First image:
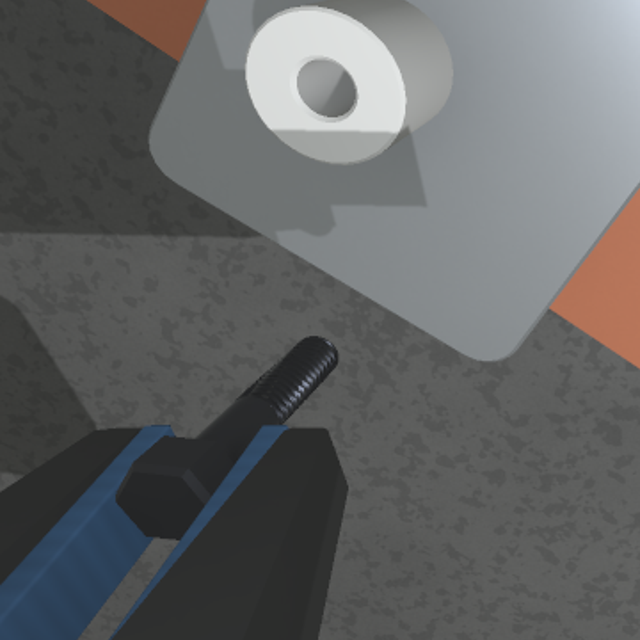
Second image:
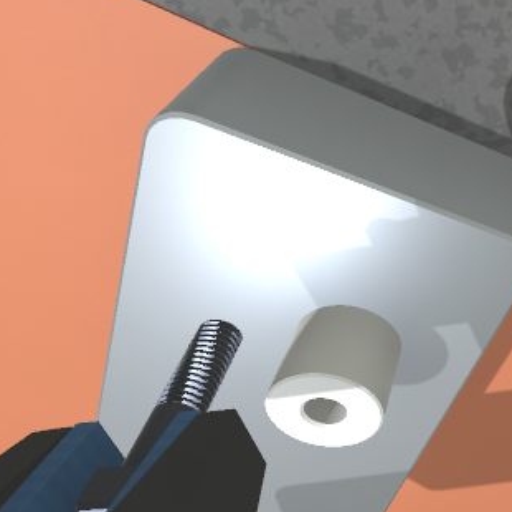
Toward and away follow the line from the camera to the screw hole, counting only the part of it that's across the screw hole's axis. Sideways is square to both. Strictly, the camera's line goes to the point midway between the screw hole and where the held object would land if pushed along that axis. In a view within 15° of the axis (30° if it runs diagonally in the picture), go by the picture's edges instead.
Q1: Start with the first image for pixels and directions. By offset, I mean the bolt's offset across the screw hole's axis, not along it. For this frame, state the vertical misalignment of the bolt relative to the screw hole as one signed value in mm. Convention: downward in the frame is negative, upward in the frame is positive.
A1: -22.3 mm
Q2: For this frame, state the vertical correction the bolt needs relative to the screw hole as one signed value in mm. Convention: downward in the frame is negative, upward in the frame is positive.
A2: +22.3 mm
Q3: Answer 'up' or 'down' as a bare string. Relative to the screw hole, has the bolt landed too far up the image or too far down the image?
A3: down
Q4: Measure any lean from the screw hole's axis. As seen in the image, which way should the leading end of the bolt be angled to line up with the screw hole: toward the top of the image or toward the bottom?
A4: top
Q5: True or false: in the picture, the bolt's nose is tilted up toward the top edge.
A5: False
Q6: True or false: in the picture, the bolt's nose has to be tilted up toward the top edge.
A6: True
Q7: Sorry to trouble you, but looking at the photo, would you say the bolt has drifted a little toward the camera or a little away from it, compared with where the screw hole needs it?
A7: away
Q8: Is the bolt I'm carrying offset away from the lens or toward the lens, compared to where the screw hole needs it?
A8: It's offset away from the lens.
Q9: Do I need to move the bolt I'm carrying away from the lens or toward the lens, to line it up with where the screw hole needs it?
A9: I need to move it toward the lens.
